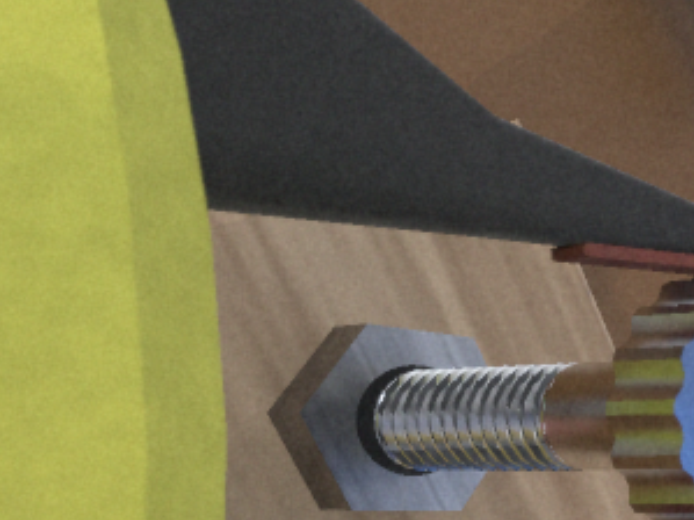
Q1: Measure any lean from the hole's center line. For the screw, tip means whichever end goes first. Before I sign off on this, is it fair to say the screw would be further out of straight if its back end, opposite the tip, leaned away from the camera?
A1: Yes

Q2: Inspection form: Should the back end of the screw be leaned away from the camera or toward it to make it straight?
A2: The back end should be leaned 9° toward the camera.

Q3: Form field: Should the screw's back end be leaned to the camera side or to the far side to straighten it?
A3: The back end should be leaned 9° to the camera side.
